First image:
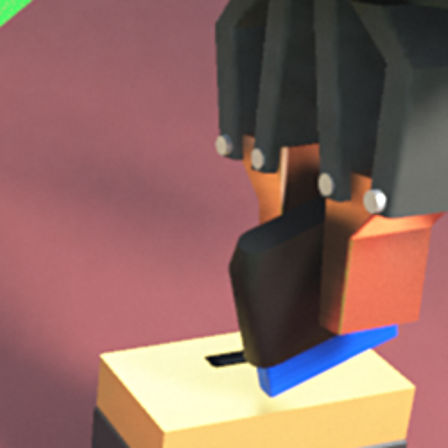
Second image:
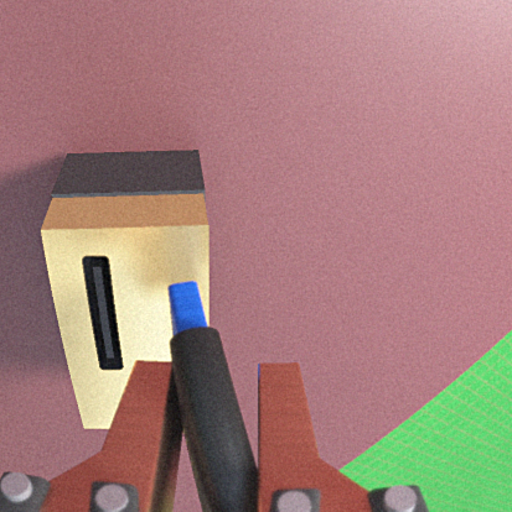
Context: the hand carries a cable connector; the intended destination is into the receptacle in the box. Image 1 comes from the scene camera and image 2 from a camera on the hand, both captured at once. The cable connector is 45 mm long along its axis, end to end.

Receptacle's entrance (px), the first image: [271, 351]
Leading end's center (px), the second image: [184, 326]
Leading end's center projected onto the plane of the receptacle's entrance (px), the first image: [323, 388]
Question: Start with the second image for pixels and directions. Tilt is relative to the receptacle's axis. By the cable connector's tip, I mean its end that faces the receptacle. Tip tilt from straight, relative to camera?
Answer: 18.6° toward the camera.
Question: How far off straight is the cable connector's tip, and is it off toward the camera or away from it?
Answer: 18.6°, toward the camera
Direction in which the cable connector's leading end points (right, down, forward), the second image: [-0.26, -0.69, 0.68]
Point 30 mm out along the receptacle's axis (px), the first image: [286, 243]
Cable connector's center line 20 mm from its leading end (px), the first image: [320, 299]
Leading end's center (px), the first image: [328, 360]
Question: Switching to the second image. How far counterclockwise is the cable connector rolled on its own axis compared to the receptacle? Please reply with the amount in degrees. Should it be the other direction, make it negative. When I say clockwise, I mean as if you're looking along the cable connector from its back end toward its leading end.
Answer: +2.5
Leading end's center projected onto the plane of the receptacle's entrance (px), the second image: [183, 304]
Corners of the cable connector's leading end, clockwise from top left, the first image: [257, 385], [384, 321], [399, 335], [270, 400]
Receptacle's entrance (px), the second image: [103, 317]
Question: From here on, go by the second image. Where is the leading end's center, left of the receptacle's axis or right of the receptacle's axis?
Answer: Right
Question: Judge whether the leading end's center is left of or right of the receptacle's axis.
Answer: Right
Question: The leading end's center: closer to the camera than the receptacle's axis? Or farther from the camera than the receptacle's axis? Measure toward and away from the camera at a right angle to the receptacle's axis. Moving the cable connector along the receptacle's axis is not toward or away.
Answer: Closer
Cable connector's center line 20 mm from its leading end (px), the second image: [204, 409]
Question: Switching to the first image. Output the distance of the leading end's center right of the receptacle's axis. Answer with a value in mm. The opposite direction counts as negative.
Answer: +13
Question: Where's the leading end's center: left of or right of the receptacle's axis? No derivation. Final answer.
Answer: Right
